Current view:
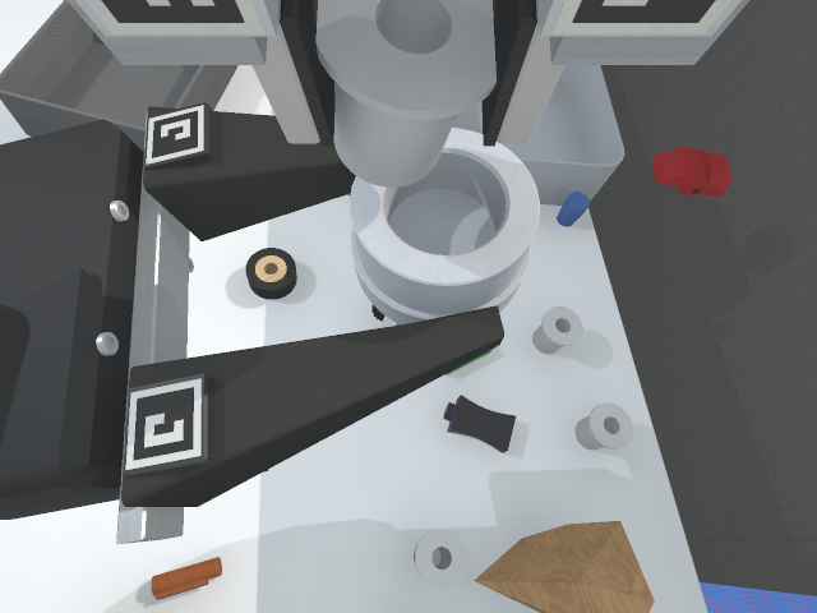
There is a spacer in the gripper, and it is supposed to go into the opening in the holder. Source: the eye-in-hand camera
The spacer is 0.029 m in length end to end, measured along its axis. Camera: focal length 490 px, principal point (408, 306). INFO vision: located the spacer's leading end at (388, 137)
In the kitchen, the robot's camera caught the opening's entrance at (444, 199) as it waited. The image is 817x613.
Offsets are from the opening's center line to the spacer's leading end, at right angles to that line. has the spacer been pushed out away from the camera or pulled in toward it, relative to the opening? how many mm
pushed out away from the camera, 7.3 mm
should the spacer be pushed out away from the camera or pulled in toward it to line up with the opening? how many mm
pulled in toward the camera, 7.3 mm
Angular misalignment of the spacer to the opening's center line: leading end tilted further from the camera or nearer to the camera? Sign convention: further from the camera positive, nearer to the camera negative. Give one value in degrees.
9
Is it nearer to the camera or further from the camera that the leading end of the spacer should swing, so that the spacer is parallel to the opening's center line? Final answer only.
nearer
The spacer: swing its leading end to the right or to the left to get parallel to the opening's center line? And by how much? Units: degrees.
10° right
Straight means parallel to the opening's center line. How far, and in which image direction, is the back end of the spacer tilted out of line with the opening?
10° to the right
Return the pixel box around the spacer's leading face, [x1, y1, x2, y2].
[333, 90, 441, 187]
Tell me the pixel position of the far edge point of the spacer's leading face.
(391, 91)
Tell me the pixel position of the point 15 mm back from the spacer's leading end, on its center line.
(399, 87)
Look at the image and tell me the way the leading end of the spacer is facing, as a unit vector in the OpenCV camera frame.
[-0.17, 0.24, 0.96]
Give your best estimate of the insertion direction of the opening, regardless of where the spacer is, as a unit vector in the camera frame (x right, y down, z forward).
[0.01, 0.40, 0.92]
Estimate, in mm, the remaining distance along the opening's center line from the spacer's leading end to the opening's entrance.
10.4 mm
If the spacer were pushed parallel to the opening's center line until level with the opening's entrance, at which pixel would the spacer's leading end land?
(390, 171)
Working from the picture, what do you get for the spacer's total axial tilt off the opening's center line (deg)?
14
